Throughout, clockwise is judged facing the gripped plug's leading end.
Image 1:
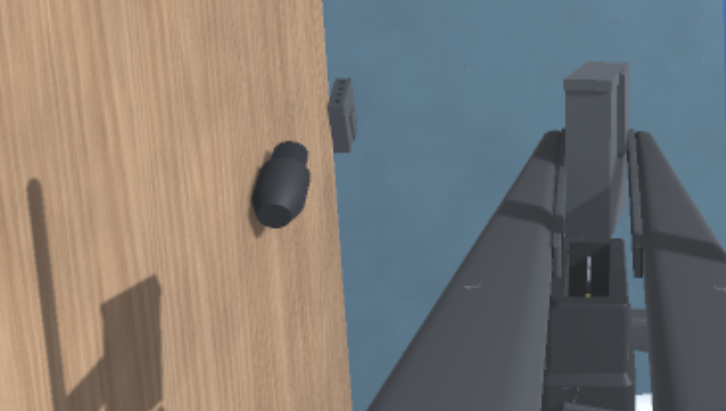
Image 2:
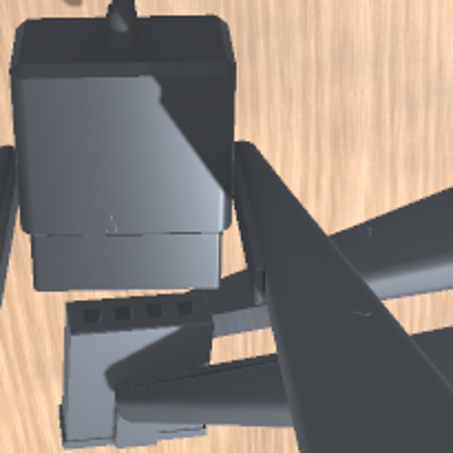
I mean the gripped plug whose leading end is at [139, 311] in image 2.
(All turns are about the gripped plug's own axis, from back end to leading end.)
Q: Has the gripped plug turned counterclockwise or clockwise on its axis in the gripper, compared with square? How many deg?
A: 8 deg counterclockwise
